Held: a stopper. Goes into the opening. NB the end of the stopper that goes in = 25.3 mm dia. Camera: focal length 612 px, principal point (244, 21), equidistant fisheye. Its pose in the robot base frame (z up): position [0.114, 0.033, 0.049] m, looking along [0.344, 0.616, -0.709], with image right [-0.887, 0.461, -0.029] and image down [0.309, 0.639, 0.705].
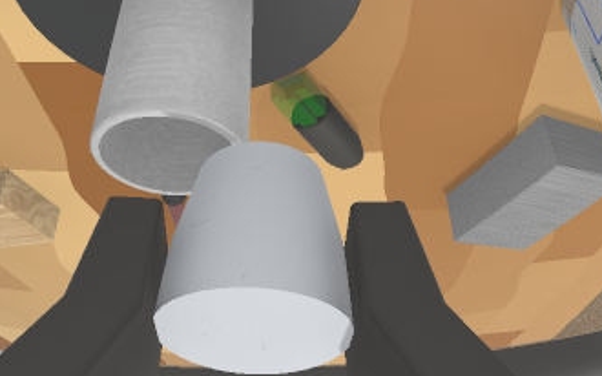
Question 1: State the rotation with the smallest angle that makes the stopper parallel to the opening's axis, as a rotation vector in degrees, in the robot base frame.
[-10, 3, 0]
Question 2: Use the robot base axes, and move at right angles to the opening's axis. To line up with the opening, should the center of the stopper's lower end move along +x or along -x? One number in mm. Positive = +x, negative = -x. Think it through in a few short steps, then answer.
Move right ≈ -16.3 mm, along [-0.85, 0.53, 0.00]
Move farther from the camera ≈ 11.7 mm, along [0.53, 0.85, 0.00]
x: -16.3 × -0.85 + 11.7 × 0.53 = 20.1 mm
Answer: 20.1
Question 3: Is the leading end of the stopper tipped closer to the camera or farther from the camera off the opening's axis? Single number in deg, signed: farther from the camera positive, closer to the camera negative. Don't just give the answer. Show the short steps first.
If it were straight, the stopper would be seen about 60° from end-on
It's seen about 50° from end-on
Its tail end leans 60 - 50 = 10° closer to the camera, so its leading end points farther from the camera
Answer: 10
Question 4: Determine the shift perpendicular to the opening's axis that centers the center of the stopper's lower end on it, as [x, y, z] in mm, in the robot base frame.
[20.1, 1.2, 0.0]
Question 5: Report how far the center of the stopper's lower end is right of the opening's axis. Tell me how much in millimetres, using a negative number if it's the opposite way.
16.3
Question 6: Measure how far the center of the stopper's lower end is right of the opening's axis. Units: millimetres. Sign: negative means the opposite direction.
16.3
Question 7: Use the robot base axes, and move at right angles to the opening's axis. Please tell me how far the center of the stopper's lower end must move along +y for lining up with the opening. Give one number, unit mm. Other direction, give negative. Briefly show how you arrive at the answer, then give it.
Move right ≈ -16.3 mm, along [-0.85, 0.53, 0.00]
Move farther from the camera ≈ 11.7 mm, along [0.53, 0.85, 0.00]
y: -16.3 × 0.53 + 11.7 × 0.85 = 1.3 mm
Answer: 1.3
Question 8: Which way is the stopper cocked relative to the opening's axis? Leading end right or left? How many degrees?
2° right
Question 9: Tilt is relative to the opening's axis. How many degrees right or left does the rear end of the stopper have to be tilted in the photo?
2° right.
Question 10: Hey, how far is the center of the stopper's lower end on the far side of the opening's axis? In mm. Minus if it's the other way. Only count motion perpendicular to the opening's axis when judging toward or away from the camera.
-11.7
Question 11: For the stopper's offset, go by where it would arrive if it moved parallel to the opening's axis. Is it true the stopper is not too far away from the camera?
Yes
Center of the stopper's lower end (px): (261, 184)
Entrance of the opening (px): (168, 158)
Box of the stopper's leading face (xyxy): [198, 141, 323, 221]
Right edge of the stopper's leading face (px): (322, 190)
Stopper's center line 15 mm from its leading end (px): (256, 262)
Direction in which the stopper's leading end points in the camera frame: [0.06, -0.57, 0.82]
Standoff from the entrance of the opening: 11.1 mm
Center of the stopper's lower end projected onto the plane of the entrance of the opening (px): (261, 128)
